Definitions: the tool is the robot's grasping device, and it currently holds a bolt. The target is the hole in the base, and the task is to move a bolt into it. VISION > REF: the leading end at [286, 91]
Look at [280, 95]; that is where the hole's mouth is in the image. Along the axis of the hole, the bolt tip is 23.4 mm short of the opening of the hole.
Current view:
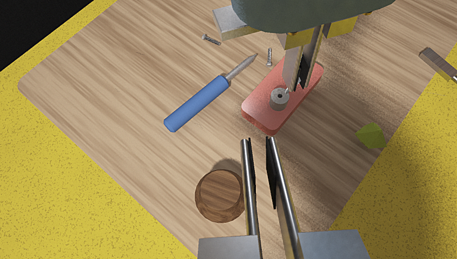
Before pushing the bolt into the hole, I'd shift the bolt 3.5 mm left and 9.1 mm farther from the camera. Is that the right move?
No. Tilt the bolt's back end 13° left, pivoting on its leading end. Then make that move, and push it straight in.

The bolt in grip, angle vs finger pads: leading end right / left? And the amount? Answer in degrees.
Can't tell exactly from this view: somewhere between 30° left and 24° right. I'd look again from closer, or from another side.

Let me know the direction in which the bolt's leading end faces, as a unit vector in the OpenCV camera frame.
[-0.20, 0.30, 0.93]

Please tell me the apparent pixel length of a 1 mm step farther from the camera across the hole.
1.2

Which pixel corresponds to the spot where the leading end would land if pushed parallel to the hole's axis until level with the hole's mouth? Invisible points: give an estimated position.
[281, 107]
